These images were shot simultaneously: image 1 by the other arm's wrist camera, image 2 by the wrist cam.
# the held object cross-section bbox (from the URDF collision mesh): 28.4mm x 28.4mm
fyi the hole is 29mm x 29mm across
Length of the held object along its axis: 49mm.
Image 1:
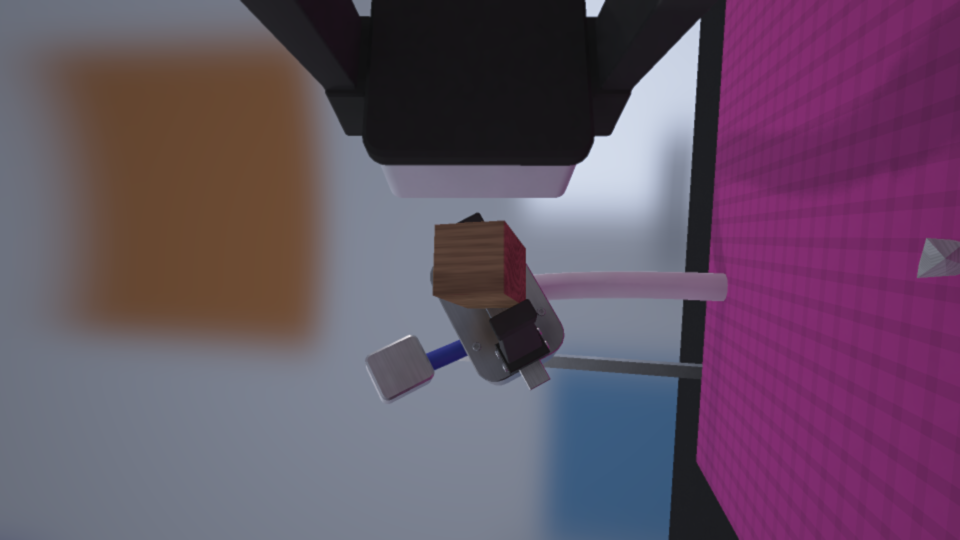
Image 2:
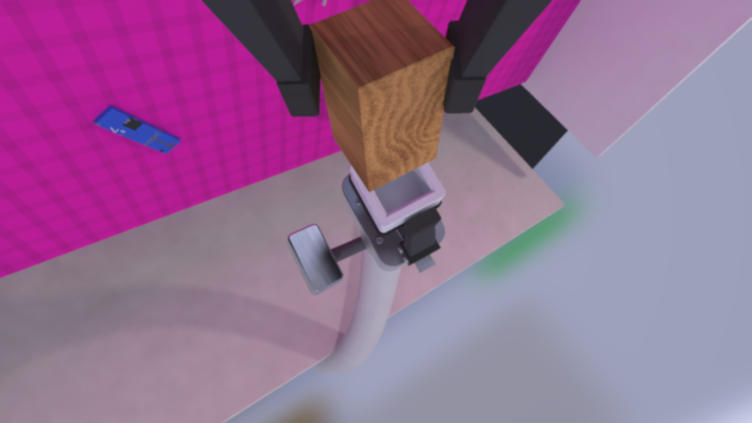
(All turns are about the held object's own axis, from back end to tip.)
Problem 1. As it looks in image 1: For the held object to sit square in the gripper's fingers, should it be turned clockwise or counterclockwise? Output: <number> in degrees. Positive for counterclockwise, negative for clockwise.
29

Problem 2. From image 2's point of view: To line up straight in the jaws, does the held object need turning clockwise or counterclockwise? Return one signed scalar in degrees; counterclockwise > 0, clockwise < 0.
-29

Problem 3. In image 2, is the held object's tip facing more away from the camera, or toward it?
Away
